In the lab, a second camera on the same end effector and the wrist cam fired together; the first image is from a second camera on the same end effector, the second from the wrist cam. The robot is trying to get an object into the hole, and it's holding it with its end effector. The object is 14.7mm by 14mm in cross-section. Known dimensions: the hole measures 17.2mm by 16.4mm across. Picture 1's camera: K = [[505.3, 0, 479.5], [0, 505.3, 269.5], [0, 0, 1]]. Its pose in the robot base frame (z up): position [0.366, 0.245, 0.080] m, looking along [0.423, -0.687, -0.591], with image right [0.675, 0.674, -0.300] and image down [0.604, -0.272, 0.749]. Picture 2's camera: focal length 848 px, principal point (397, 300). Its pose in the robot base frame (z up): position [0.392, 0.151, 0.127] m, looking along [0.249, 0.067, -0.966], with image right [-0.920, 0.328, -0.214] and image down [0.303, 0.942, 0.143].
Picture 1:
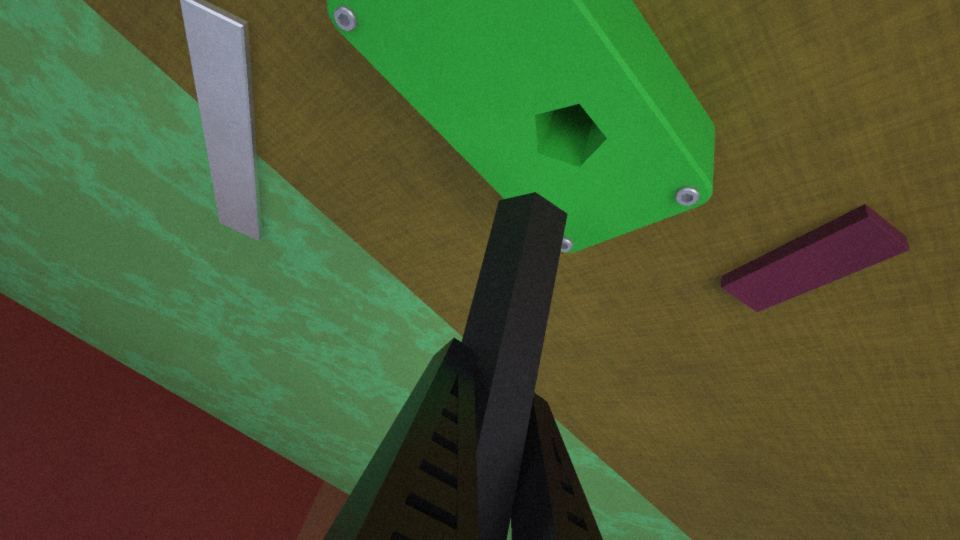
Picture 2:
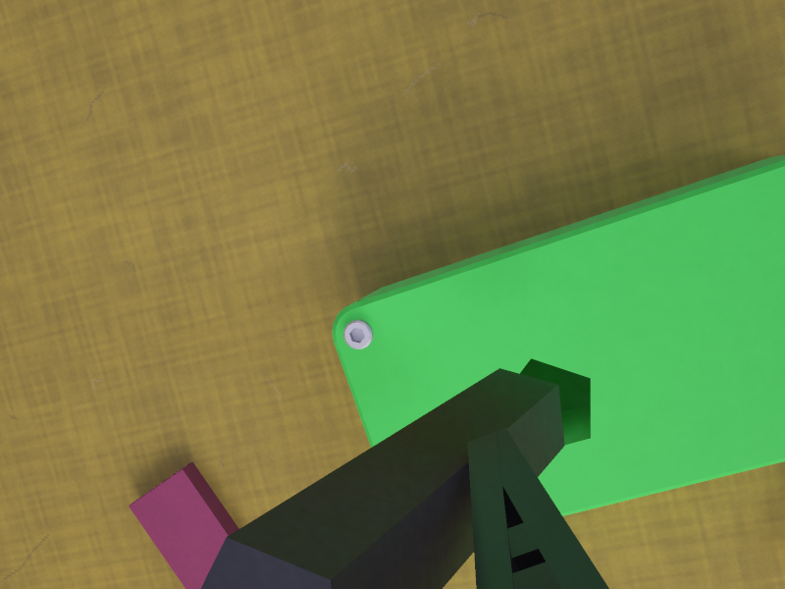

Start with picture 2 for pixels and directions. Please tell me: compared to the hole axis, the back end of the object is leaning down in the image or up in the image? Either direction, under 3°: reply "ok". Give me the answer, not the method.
ok
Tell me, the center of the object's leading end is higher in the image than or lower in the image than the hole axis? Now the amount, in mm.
4.4 mm higher
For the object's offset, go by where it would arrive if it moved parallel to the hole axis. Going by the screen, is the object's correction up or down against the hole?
The correction is down on the screen.
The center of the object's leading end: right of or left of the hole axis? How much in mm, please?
3.2 mm left
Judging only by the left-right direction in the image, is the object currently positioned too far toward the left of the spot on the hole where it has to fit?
Yes
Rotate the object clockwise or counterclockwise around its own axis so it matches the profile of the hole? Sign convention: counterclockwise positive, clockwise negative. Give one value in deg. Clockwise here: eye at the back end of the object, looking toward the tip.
-6
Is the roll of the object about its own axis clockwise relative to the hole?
No
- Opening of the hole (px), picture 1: (567, 136)
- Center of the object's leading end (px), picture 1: (532, 213)
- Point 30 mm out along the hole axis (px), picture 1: (537, 226)
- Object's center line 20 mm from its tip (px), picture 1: (513, 296)
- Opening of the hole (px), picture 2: (547, 407)
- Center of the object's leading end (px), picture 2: (520, 416)
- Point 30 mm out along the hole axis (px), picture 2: (538, 463)
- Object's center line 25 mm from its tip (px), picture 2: (463, 464)
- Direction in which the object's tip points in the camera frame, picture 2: [0.41, -0.11, 0.91]
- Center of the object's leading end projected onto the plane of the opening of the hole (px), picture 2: (529, 381)
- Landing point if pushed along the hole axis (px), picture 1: (553, 150)
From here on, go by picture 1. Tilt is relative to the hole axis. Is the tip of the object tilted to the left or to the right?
The tip is tilted to the left.
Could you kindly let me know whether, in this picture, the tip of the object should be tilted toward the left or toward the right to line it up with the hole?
The tip should be tilted toward the right.
